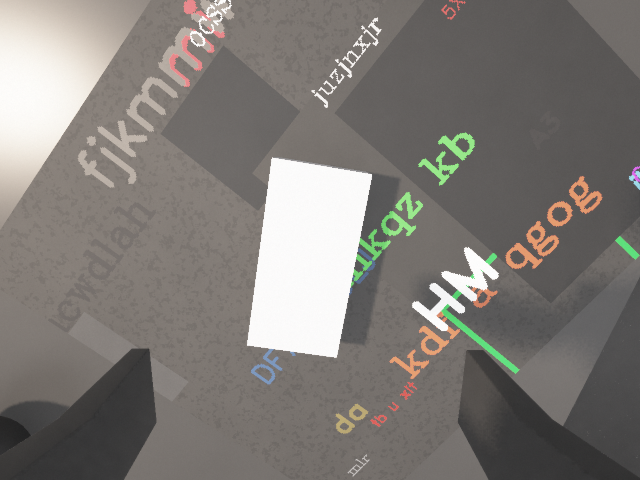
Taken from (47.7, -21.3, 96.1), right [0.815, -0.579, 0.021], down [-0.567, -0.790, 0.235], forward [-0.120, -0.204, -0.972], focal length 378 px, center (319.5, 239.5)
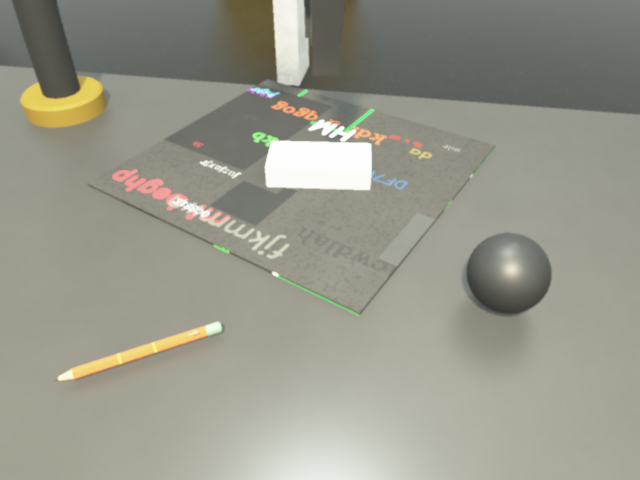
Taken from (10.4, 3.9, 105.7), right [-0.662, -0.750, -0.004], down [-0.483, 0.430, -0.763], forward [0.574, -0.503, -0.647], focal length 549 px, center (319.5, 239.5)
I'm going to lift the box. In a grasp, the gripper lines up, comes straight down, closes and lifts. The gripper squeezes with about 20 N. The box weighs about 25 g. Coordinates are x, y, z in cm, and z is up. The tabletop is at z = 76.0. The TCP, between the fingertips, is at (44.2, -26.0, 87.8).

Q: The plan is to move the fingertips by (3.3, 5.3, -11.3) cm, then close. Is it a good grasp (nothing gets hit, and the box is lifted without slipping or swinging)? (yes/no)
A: no
